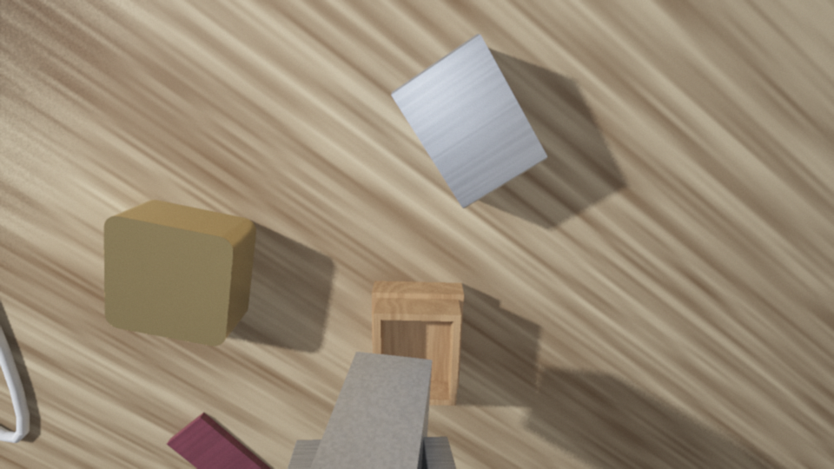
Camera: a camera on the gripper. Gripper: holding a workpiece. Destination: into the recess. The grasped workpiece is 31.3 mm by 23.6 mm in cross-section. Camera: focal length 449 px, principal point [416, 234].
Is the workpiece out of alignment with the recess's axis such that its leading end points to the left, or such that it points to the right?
Right
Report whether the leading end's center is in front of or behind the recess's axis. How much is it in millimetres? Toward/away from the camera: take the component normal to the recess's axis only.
3 mm in front
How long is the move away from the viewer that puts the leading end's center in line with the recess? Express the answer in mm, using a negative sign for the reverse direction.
3
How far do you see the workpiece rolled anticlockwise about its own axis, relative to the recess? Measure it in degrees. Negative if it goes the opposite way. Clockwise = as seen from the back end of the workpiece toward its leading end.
-1
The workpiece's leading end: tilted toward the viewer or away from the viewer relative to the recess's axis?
Toward
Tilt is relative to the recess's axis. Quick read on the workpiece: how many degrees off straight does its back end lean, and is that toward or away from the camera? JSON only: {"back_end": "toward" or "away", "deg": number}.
{"back_end": "away", "deg": 5}
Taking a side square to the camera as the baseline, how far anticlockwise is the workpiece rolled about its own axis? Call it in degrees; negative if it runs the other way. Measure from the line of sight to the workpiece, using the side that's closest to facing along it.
9
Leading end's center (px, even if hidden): [393, 393]
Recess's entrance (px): [416, 361]
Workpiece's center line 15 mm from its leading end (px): [384, 430]
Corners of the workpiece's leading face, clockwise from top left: [358, 352], [430, 360], [425, 433], [359, 424]
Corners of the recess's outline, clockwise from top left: [380, 319], [453, 321], [449, 400], [381, 398]
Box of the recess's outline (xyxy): [380, 319, 453, 400]
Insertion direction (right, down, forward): [0.01, -0.32, 0.95]
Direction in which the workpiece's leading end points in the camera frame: [0.12, -0.39, 0.91]
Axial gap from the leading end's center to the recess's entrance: 23 mm
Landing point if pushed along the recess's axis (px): [397, 354]
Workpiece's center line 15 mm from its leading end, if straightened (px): [390, 427]
